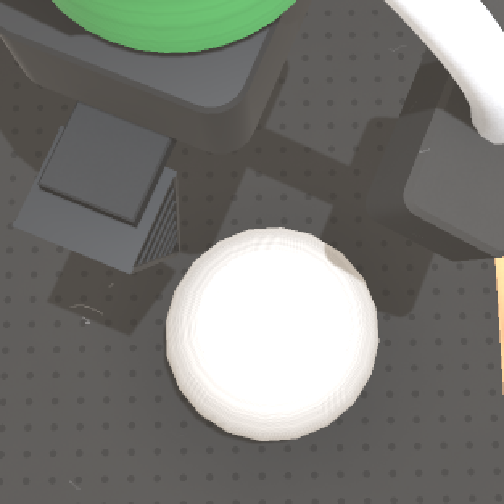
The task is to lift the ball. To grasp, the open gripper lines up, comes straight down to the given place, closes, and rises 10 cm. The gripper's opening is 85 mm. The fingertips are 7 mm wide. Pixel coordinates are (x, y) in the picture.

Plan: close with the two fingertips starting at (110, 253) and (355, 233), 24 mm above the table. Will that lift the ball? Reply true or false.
false
